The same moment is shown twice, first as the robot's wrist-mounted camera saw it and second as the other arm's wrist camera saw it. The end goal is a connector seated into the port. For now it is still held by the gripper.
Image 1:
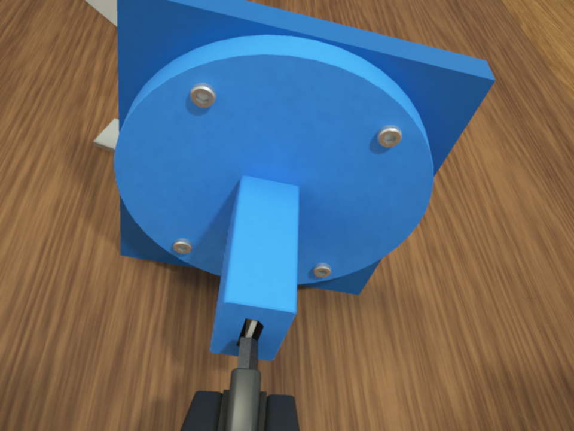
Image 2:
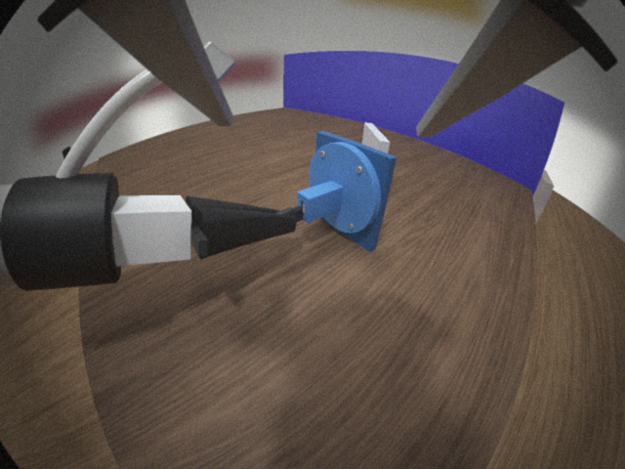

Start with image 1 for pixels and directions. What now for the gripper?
Roll the connector 10.5° clockwise, as seen from its rear end. Shift the connector 4.7 mm to the near side. Then push it straight in.
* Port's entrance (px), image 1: (250, 334)
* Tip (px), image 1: (249, 349)
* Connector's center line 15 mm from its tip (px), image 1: (244, 407)
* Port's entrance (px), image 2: (302, 207)
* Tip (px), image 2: (301, 213)
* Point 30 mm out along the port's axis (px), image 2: (275, 218)
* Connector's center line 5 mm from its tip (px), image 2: (297, 214)
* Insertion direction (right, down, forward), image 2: [0.76, -0.38, 0.53]
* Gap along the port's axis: 2.0 mm
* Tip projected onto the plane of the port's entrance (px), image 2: (303, 212)
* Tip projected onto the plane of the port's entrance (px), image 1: (250, 342)
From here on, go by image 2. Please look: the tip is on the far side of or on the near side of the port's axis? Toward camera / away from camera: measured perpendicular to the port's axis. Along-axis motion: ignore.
Far side
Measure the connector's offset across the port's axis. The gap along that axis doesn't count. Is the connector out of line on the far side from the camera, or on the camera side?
On the far side from the camera, 2.2 mm.
